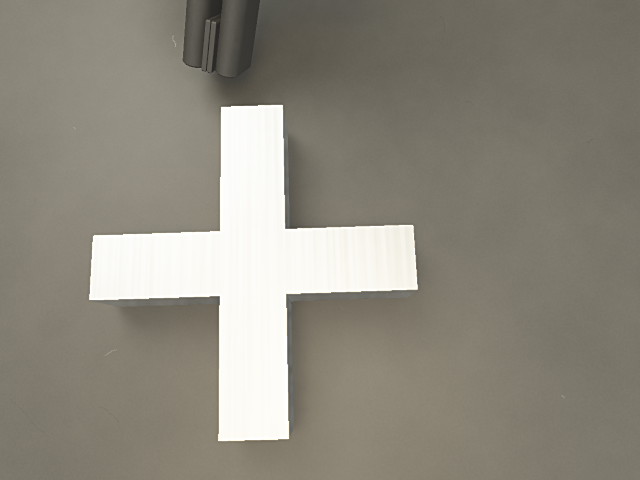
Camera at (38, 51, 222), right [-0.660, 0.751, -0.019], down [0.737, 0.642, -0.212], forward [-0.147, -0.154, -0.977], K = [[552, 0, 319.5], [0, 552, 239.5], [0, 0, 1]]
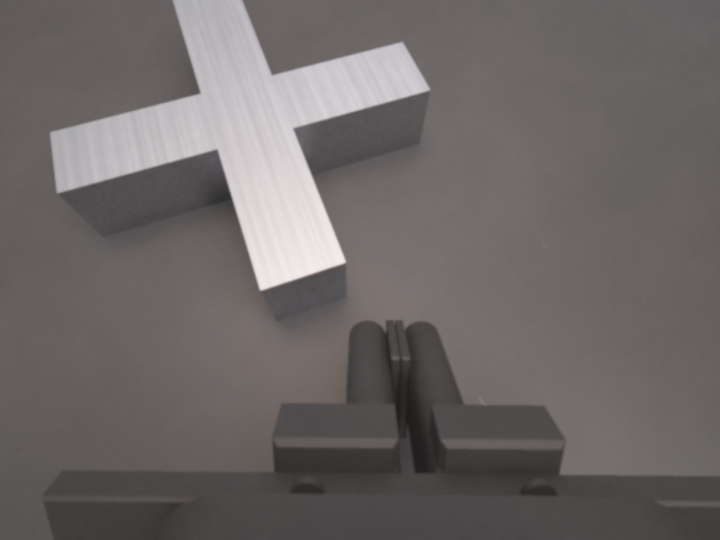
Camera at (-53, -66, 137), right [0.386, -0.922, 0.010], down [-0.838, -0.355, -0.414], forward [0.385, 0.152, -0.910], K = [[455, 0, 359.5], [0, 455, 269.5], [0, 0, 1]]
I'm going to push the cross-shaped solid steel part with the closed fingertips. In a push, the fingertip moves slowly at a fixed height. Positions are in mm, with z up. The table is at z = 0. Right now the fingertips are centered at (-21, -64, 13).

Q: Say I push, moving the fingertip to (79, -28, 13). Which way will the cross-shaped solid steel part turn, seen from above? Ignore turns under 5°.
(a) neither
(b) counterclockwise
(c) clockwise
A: b
